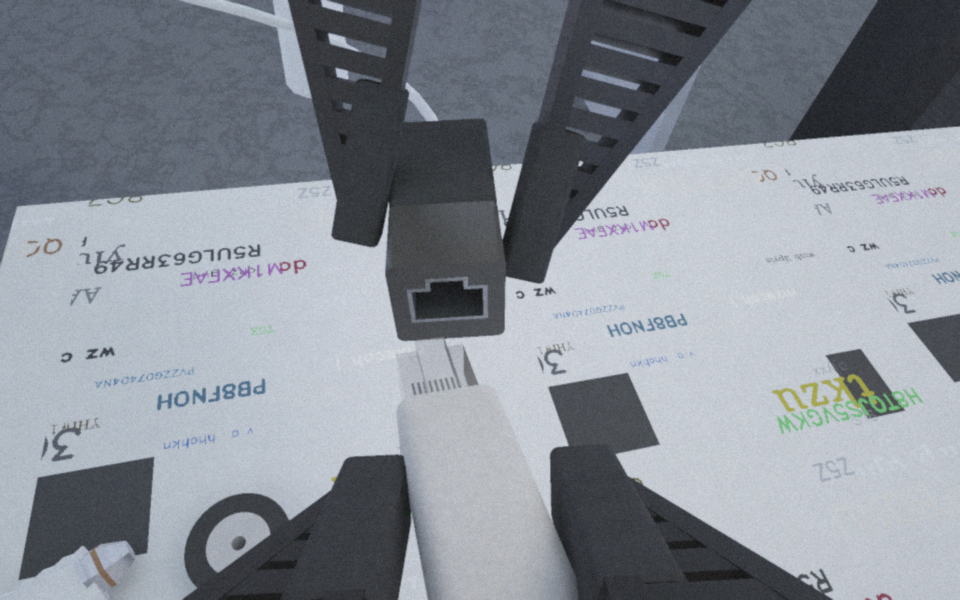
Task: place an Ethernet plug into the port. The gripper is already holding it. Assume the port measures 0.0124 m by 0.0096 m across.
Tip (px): (430, 363)
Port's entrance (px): (448, 304)
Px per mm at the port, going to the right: 5.6
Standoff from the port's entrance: 8.8 mm
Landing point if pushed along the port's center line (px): (430, 324)

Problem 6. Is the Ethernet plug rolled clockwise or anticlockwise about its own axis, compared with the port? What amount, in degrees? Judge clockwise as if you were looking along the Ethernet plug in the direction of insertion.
Clockwise, 4 degrees

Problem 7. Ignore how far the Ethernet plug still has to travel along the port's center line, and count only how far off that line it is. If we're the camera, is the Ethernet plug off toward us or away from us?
away from us

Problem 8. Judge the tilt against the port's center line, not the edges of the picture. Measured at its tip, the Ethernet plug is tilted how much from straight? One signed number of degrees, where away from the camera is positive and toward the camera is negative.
+17°

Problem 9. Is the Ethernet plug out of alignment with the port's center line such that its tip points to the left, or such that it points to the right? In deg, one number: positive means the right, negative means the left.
-10

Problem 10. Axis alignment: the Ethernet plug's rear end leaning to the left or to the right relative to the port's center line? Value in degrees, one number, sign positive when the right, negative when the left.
10
